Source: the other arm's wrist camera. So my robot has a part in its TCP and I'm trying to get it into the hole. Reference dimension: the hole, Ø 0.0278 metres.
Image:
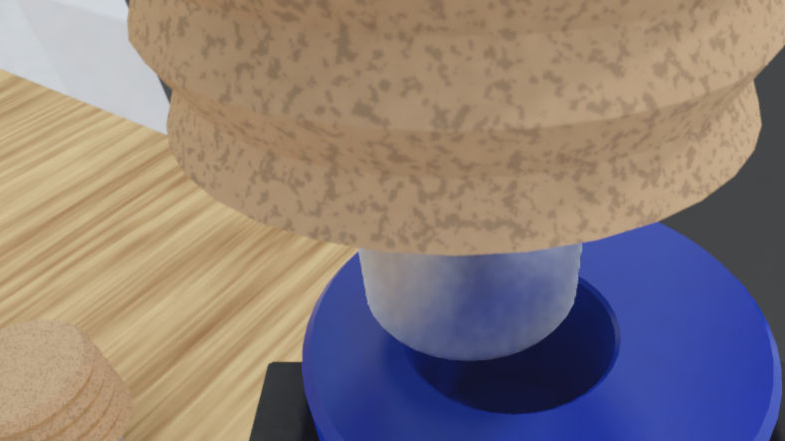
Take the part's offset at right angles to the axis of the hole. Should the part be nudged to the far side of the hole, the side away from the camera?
No

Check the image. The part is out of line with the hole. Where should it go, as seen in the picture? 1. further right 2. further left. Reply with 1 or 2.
1
